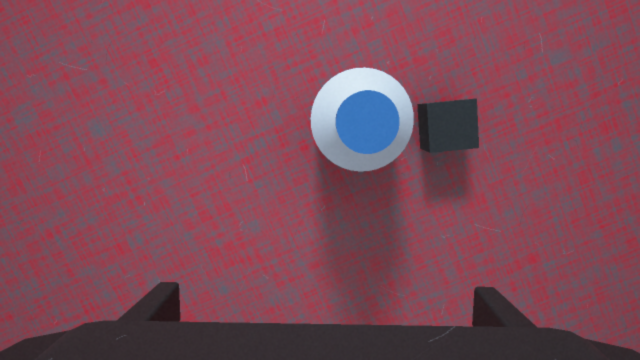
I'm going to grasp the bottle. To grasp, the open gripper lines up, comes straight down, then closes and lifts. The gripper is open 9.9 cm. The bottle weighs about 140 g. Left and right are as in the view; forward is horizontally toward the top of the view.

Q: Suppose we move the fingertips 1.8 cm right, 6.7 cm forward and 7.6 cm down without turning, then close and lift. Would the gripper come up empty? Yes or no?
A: No

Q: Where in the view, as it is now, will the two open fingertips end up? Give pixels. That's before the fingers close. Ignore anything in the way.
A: (260, 104) and (467, 106)

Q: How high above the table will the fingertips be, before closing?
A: 9.2 cm
